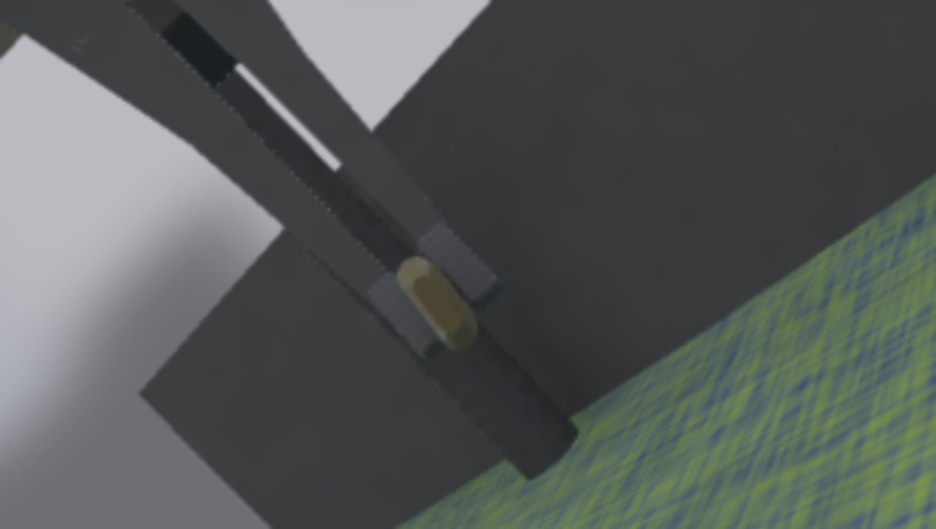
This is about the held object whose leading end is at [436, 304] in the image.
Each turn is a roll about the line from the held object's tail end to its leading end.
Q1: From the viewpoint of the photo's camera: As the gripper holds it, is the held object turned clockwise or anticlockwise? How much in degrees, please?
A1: 6.6 degrees clockwise
